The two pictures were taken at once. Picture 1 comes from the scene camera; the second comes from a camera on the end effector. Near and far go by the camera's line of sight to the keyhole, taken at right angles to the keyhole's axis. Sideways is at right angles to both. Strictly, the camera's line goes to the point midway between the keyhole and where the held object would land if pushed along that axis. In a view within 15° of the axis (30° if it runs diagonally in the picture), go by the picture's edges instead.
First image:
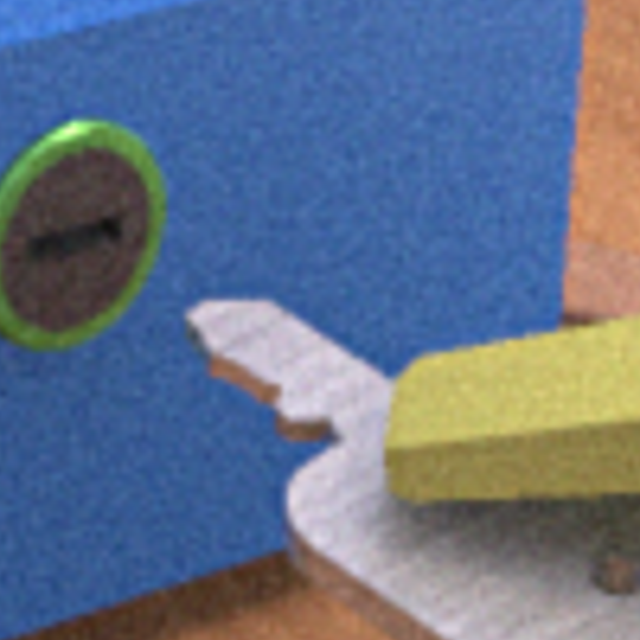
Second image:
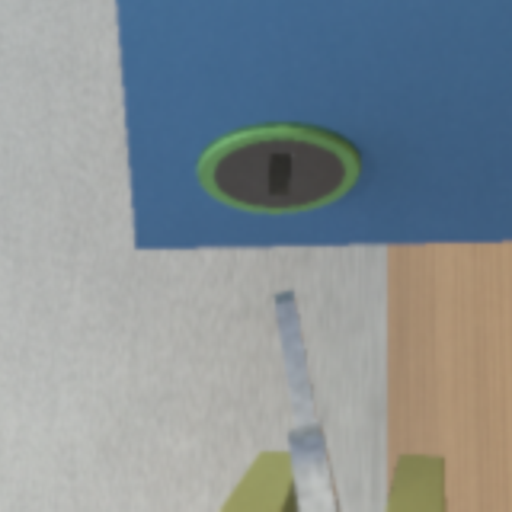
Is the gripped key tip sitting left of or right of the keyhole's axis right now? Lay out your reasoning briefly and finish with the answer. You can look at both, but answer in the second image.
Tip at [285, 298], keyhole at [279, 174]
Gap along the axis ≈ 14.4 mm
Pushed straight in, it lands at [288, 175]
Its miss has a component of 8.8 px right
Scale that way ≈ 8.97 px/mm
Offset = 8.8 / 8.97 = 1.0 mm
Answer: right
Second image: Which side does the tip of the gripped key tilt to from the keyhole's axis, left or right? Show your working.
Tip at [285, 298]
20 mm back along its center line: [317, 484]
If it were straight, that would be at [279, 498]
The difference has a component of 37.7 px right
At about 10.56 px/mm, that's 37.7 / 10.56 = 3.6 mm
Its back end leans asin(3.6 / 20) = 10° that way, so its tip points left
Answer: left
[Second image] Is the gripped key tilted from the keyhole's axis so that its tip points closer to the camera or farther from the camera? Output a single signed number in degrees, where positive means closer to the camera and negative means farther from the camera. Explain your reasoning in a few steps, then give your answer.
If it were straight, the gripped key would be seen about 64° from end-on
It's seen about 59° from end-on
Its back end leans 64 - 59 = 5° closer to the camera, so its tip points farther from the camera
Answer: -5
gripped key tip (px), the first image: [198, 317]
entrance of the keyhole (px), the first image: [76, 239]
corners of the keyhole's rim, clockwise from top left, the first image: [29, 237], [123, 212], [121, 241], [28, 267]
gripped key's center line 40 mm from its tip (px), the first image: [617, 596]
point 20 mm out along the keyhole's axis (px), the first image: [251, 329]
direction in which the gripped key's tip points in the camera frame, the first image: [-0.63, -0.43, 0.65]
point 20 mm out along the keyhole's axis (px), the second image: [274, 349]
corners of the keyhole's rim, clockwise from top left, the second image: [269, 153], [292, 152], [289, 194], [268, 195]
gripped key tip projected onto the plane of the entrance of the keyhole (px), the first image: [73, 252]
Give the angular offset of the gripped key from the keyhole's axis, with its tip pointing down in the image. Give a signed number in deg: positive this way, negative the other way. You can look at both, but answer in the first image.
-6
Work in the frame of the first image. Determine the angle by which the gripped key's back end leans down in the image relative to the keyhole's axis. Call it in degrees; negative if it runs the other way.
6
